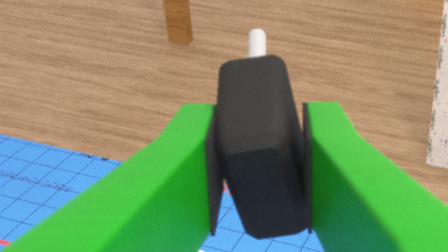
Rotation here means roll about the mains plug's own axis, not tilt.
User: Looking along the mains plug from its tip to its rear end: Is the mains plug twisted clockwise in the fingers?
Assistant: yes
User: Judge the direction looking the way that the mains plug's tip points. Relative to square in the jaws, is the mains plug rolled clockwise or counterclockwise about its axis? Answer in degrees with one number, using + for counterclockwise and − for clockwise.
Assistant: 10
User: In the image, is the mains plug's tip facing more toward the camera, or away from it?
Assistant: away
